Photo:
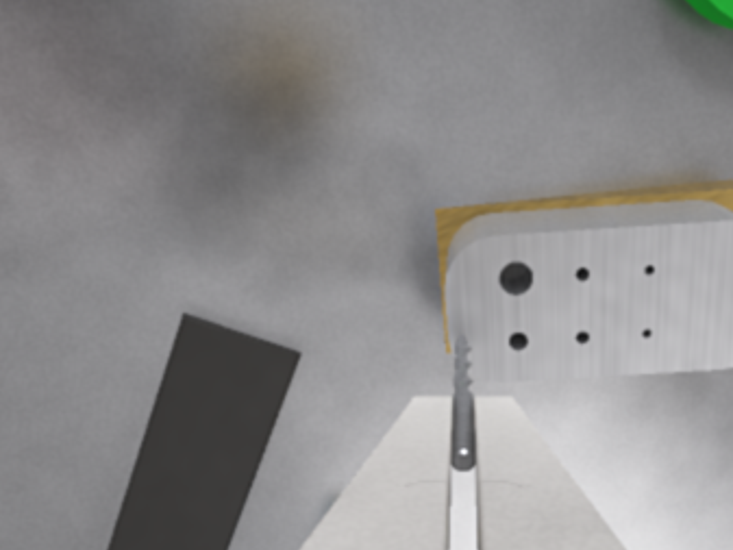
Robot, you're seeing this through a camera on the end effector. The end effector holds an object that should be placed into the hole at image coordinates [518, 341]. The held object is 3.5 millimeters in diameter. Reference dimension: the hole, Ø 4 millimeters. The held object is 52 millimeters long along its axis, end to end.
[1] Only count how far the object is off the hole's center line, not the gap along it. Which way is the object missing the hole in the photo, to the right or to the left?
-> It's missing it to the left.
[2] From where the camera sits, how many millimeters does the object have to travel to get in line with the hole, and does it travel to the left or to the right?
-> 11.1 mm, to the right
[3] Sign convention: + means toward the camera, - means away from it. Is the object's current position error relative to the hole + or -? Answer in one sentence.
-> The error is +.
